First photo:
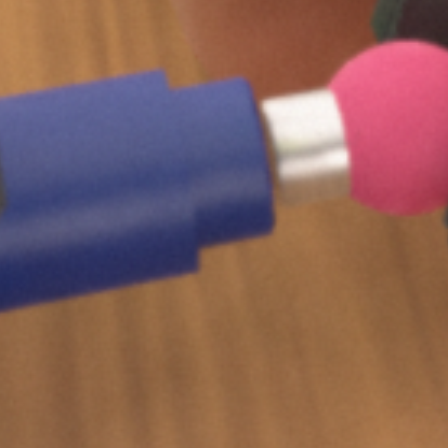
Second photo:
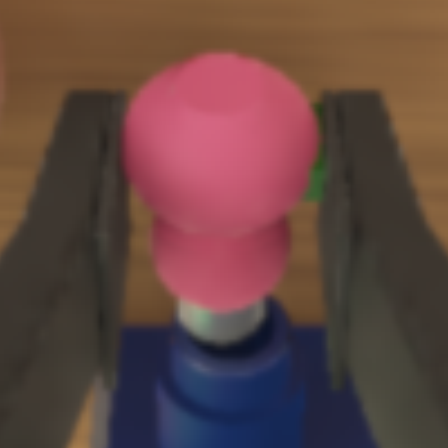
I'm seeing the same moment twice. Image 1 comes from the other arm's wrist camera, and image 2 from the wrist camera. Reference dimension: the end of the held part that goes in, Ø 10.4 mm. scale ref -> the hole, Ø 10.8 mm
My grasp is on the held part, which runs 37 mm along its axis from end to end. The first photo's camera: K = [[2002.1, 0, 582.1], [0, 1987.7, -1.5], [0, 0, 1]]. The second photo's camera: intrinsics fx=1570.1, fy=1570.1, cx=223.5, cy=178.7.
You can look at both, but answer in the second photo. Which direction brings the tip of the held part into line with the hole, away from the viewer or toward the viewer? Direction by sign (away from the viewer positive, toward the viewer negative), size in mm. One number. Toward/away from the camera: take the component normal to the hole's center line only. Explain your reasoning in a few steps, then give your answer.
The second photo: leading end at (220, 310), hole at (231, 326)
The first photo: leading end at (270, 155), hole at (259, 155)
Let g be the gap along the axis, d the offset away from the second photo's camera, and s the offset to the right in the second photo
s ≈ -1.3 mm
In the second photo it looks 2.0 mm out along the axis: 0.64 g + 0.77 d = 2.0
In the first photo it looks 1.0 mm out along the axis: 1.0 g - 0.07 d + 0.06 s = 1.0
Solving: g = 1.2 mm, d = 1.6 mm
Answer: -1.6
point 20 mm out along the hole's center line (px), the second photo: (231, 213)
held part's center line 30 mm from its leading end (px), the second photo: (220, 134)
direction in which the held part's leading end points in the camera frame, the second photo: [0.00, 0.70, 0.72]
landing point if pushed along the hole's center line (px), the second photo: (220, 316)
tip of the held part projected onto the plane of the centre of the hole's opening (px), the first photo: (257, 157)
